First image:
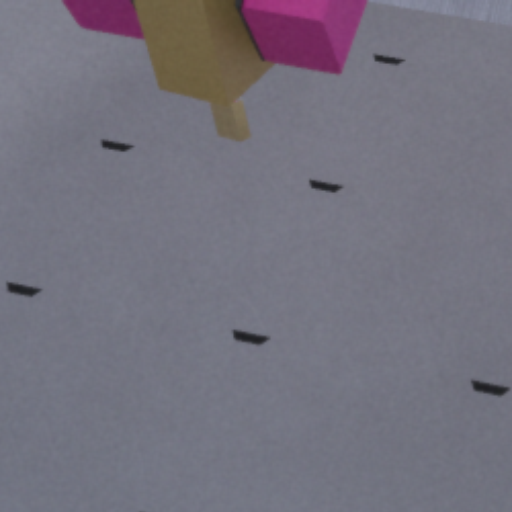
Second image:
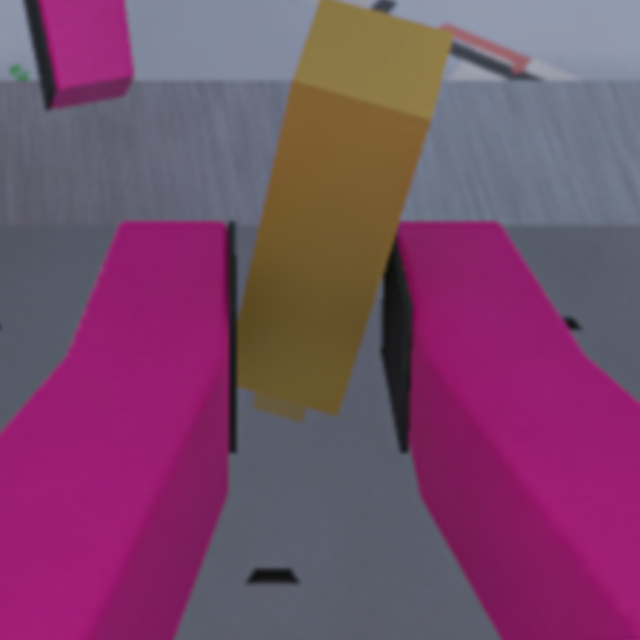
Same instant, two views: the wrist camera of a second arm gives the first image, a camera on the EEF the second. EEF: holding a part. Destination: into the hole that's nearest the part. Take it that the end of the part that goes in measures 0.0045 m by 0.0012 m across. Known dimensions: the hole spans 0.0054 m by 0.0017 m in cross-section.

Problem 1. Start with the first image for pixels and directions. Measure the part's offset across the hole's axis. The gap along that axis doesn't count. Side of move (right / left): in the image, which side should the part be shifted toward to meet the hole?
Left
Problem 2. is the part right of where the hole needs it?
yes
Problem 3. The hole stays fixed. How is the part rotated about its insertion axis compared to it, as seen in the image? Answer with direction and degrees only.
clockwise 15 degrees
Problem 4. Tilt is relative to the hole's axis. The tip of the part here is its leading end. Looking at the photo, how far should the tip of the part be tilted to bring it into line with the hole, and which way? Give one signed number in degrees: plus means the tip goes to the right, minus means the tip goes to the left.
-6°
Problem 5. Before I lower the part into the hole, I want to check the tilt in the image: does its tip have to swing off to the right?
No
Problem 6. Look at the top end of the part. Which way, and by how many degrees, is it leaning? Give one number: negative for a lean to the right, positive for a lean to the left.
+6°
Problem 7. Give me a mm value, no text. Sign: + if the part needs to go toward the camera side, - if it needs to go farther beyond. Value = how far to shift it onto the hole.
2
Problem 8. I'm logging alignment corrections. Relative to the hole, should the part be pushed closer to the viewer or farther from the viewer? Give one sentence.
It should be pushed closer to the viewer.
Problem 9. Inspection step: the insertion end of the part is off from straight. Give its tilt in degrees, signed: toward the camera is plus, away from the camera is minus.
4°
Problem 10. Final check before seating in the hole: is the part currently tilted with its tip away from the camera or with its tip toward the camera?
It is tilted with its tip 4° toward the camera.
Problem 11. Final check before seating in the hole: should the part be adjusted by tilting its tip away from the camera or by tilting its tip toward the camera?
It should be adjusted by tilting its tip 4° away from the camera.
